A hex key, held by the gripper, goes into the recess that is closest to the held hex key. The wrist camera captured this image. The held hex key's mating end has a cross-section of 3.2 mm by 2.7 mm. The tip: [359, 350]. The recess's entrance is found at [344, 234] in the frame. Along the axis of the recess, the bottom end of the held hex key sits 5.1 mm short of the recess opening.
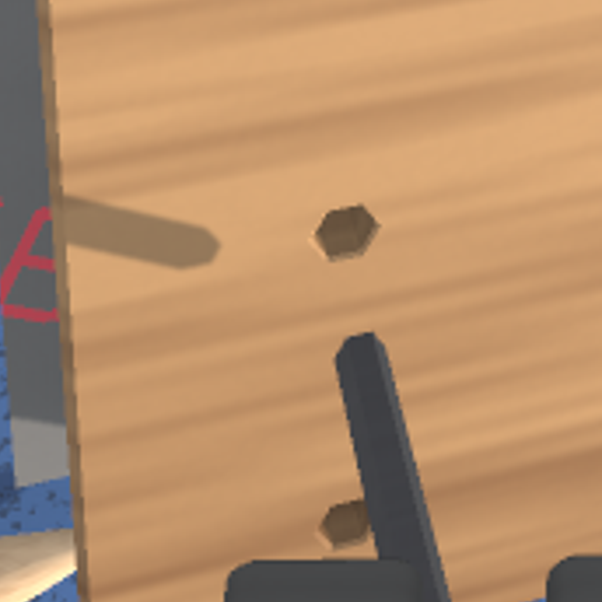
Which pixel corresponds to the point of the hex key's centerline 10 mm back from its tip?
[395, 502]

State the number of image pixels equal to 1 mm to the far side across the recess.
12.6

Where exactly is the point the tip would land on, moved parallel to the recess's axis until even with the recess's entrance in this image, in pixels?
[342, 282]

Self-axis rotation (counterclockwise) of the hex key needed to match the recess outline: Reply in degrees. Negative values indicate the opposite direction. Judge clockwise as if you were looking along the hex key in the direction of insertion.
-1

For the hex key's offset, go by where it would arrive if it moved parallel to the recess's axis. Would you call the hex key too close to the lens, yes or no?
No

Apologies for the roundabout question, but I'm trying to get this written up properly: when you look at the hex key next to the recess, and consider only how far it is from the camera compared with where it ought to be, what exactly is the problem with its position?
It's too far from the camera

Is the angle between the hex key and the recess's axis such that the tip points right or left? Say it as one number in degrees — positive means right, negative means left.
0
